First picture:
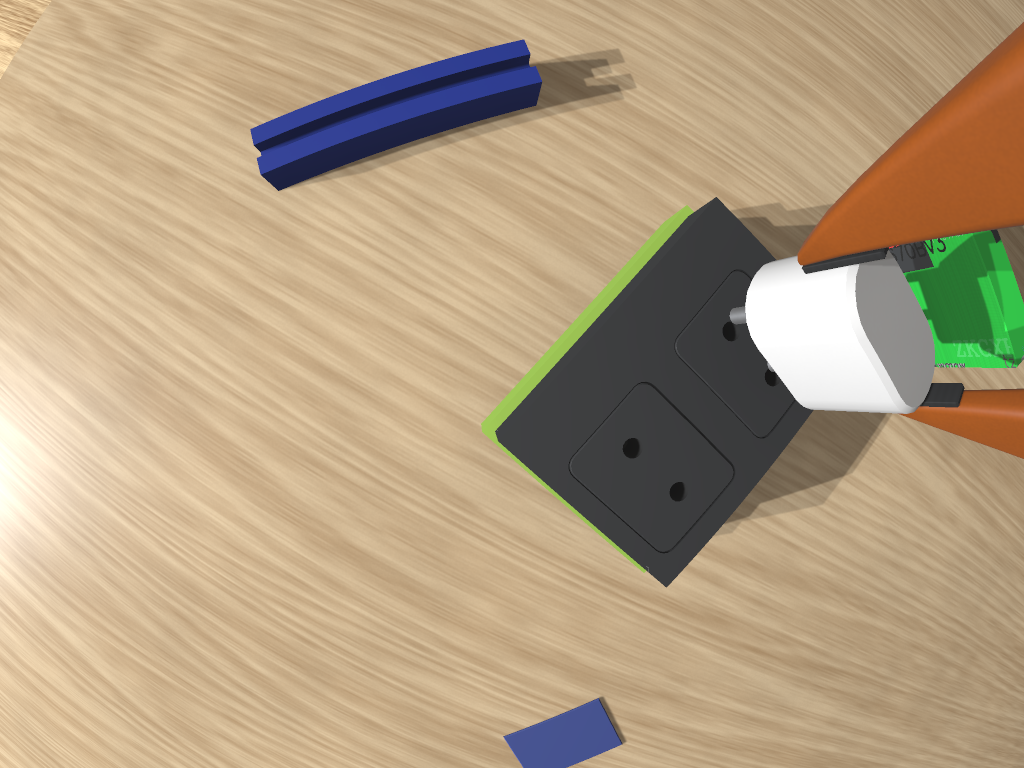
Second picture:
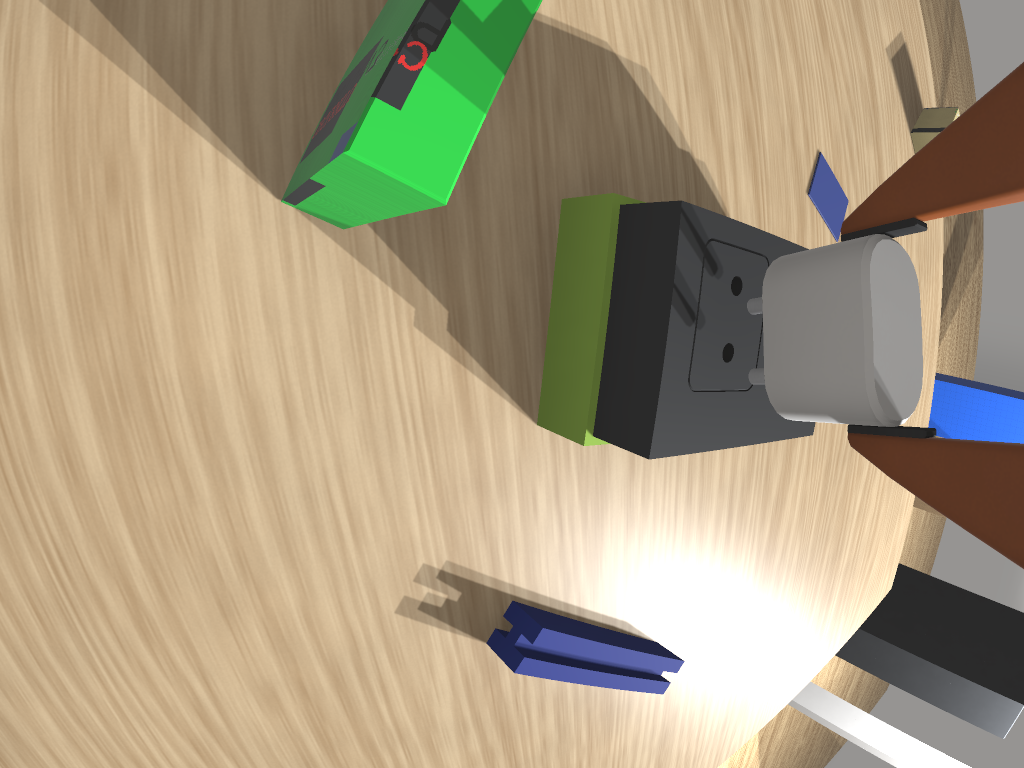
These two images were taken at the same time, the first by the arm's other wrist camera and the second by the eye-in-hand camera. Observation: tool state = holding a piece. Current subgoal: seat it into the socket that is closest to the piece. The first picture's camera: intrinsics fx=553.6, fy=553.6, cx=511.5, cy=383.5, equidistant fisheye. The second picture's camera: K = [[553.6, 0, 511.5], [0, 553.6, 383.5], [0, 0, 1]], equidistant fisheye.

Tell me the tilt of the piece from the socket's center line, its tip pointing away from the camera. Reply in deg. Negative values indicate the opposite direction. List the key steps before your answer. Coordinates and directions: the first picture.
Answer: If it were straight, the piece would be seen about 29° from end-on
It's seen about 45° from end-on
Its rear end leans 45 - 29 = 16° further from the camera, so its tip points nearer to the camera
Final answer: -16
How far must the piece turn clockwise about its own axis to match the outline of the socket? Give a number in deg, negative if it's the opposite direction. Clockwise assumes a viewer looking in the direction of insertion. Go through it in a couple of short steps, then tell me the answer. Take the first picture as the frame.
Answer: Across its tip, its midline runs from (729, 310) to (775, 369)
Matched to the socket, that would run from (730, 310) to (774, 369)
So it's rolled about 1° anticlockwise
Final answer: 1
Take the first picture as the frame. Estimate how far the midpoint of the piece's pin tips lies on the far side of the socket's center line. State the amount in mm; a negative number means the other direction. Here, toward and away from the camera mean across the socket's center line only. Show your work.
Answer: The first picture: tip at (753, 340), socket at (752, 354)
The second picture: tip at (752, 341), socket at (732, 319)
Let g be the gap along the axis, d the offset away from the first picture's camera, and s the offset downward in the first picture
s ≈ -3.8 mm
In the first picture it looks 0.5 mm out along the axis: 0.48 g + 0.88 d + 0.02 s = 0.5
In the second picture it looks 6.2 mm out along the axis: 0.82 g - 0.42 d + 0.4 s = 6.2
Solving: g = 7.6 mm, d = -3.5 mm
Final answer: -3.5
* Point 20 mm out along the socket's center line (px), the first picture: (788, 352)
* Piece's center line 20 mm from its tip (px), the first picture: (808, 335)
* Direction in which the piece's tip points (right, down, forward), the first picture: [-0.35, 0.00, 0.94]
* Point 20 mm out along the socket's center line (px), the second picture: (793, 328)
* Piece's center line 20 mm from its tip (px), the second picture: (807, 336)
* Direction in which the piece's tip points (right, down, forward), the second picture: [-0.35, 0.00, 0.94]
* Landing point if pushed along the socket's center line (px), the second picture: (730, 337)
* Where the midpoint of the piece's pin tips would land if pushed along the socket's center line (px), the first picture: (741, 341)
